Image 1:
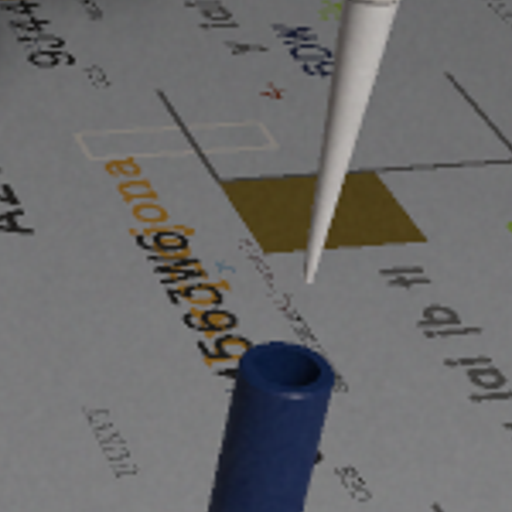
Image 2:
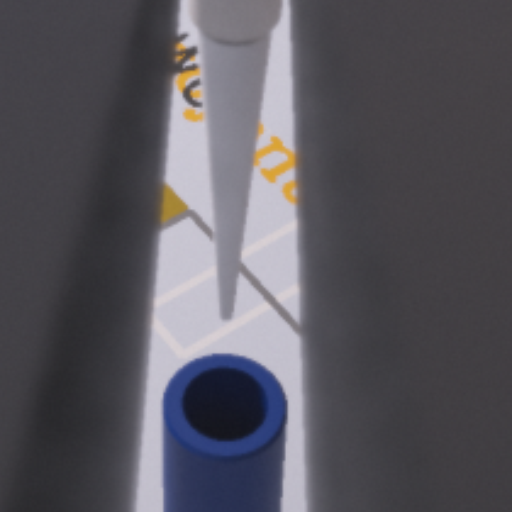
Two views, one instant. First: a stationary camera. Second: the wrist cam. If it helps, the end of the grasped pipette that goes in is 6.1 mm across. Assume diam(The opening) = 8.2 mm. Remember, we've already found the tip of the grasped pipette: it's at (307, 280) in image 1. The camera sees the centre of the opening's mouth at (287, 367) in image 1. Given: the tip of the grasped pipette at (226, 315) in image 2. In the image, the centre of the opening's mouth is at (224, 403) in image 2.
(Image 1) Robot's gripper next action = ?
It's lined up and straight, so slide it straight in.
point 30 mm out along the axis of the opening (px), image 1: (335, 153)
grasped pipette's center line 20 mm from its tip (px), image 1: (340, 132)
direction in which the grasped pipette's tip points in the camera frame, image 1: [-0.07, 0.75, 0.66]
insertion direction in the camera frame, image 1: [-0.07, 0.75, 0.66]
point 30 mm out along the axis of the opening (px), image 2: (230, 192)
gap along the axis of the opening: 13 mm
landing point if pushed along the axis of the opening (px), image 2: (223, 400)
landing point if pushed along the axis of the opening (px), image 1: (287, 369)
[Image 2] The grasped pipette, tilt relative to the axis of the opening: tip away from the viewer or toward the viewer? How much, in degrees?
0°
